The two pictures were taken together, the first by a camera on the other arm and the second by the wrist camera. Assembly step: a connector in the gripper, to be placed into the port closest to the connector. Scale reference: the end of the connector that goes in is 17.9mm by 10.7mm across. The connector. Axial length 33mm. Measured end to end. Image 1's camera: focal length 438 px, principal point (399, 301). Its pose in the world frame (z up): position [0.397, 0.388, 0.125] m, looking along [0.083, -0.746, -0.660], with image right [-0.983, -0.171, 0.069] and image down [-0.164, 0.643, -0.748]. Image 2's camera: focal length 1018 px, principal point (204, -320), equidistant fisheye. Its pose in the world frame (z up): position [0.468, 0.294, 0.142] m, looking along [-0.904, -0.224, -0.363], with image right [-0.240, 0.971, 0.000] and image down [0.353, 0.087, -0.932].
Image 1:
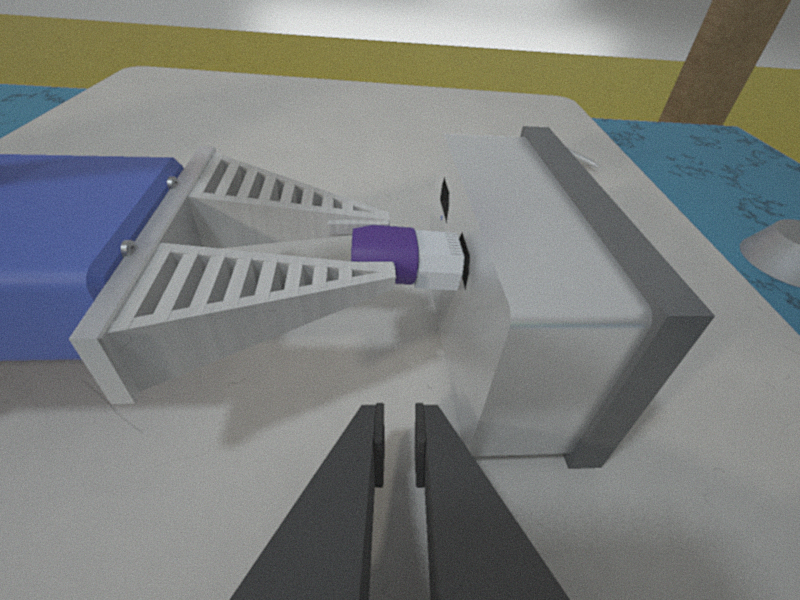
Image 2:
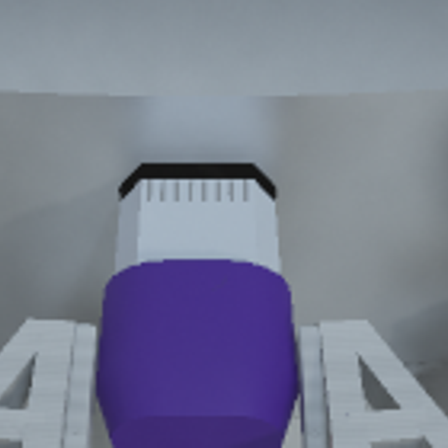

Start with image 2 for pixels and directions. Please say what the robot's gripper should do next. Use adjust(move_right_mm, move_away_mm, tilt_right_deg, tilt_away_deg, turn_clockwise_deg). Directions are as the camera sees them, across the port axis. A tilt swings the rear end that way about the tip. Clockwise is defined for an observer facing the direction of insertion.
adjust(0.0, -0.3, 0, 4, 0)
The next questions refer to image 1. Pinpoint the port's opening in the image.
(463, 258)
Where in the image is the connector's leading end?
(456, 258)
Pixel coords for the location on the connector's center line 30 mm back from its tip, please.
(360, 252)
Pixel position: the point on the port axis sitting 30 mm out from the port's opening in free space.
(366, 256)
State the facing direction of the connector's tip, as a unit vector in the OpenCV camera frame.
[0.99, 0.05, 0.14]
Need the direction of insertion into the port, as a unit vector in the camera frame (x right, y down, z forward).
[1.00, 0.00, 0.10]
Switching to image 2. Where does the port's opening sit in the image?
(197, 194)
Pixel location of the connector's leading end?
(197, 208)
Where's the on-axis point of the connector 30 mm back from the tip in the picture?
(197, 421)
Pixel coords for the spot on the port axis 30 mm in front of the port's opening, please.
(196, 412)
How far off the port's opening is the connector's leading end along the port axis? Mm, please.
2 mm
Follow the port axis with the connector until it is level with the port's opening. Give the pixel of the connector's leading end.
(197, 195)
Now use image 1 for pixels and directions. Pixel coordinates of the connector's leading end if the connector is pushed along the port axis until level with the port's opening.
(462, 258)
